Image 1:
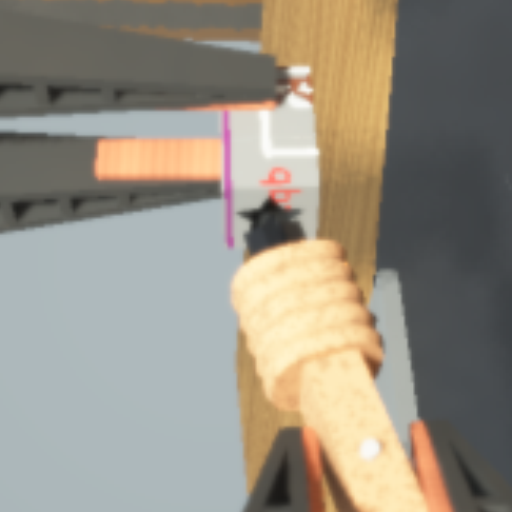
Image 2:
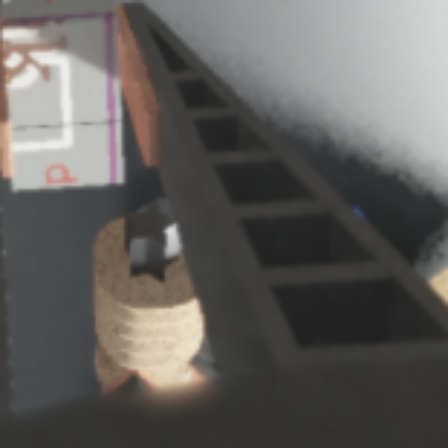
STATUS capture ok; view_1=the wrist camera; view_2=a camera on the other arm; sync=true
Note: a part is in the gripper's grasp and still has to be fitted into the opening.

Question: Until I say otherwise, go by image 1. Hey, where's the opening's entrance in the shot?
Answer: (270, 218)

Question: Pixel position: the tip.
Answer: (270, 232)

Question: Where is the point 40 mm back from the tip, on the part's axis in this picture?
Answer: (373, 492)

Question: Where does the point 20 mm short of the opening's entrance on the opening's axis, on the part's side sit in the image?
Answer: (276, 330)

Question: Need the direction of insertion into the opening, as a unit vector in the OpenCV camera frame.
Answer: [-0.02, -0.82, 0.57]

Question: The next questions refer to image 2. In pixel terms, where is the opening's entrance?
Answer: (62, 156)

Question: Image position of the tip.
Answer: (152, 223)

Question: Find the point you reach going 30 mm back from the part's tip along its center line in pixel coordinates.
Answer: (145, 348)

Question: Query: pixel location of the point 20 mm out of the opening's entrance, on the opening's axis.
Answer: (68, 275)

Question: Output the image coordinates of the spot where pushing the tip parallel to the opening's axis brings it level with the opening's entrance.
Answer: (150, 152)

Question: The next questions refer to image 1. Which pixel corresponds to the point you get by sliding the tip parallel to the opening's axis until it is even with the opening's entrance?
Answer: (267, 166)

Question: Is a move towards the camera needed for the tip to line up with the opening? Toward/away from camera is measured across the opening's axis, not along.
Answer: No

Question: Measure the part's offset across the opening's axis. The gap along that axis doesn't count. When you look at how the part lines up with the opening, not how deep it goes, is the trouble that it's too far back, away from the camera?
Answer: No

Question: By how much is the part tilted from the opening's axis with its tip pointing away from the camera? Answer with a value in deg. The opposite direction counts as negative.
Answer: -1

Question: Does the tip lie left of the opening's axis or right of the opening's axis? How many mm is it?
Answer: Left, 0.1 mm

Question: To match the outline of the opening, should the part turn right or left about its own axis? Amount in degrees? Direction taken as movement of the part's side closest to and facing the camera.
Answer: Left, 1 deg

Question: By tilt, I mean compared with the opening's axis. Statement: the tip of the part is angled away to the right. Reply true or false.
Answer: false

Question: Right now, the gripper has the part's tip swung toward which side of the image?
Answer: Left

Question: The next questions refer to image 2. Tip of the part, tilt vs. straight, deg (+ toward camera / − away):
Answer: 15°

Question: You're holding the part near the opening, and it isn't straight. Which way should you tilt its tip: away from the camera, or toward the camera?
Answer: away
